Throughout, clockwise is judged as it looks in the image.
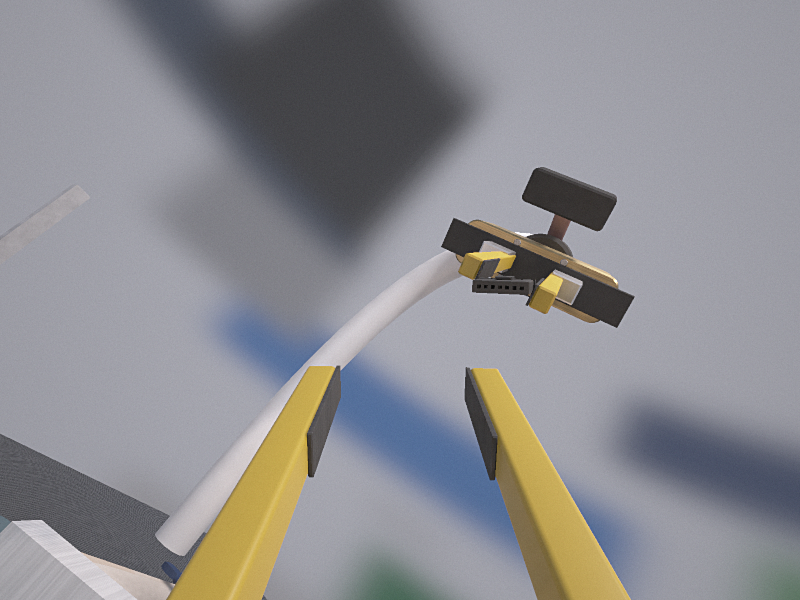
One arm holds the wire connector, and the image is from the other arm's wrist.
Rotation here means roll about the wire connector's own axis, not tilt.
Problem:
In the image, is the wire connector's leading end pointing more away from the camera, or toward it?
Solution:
toward
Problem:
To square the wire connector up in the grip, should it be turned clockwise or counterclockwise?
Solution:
clockwise
